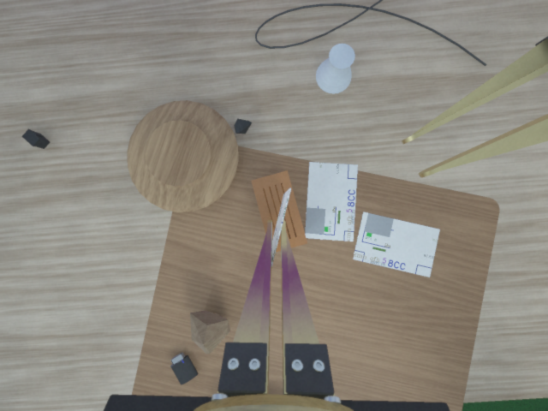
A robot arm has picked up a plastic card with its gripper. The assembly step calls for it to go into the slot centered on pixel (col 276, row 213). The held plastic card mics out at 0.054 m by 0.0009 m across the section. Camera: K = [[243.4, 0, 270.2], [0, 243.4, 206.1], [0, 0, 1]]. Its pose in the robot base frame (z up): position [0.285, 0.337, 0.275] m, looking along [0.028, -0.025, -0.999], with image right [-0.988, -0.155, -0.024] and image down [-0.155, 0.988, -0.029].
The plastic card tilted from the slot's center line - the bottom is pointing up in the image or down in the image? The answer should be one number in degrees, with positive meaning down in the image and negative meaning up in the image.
-2
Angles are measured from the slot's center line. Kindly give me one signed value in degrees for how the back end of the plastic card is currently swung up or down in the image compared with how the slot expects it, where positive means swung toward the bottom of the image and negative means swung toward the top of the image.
+2°
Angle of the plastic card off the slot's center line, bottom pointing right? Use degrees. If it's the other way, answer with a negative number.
-1
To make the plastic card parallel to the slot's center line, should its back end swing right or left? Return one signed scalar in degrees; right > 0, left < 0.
-1
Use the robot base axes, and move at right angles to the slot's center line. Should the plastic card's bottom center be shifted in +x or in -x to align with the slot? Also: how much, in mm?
+x, 2 mm
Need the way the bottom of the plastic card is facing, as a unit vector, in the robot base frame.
[0.02, -0.04, -1.00]
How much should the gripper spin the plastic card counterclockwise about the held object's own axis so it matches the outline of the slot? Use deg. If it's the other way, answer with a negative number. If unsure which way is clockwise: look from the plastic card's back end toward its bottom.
29
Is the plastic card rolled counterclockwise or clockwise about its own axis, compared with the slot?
clockwise
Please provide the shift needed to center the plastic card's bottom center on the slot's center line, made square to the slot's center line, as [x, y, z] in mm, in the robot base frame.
[2.0, -7.6, 0.0]
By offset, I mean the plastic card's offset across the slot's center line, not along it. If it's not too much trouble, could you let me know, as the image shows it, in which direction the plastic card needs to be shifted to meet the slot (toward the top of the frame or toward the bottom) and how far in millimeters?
Toward the top of the frame, 8 mm
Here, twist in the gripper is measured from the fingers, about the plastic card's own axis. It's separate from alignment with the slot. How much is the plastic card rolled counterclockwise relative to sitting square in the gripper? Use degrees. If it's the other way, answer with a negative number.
-14
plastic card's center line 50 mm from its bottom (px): (278, 226)
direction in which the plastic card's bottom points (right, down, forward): [0.01, -0.01, 1.00]
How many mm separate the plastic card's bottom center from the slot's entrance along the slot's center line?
Can't tell exactly when looking along the axis: roughly 0 to 6 mm. A side view would help.
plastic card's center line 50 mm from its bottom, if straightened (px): (277, 223)
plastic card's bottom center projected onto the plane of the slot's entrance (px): (277, 221)
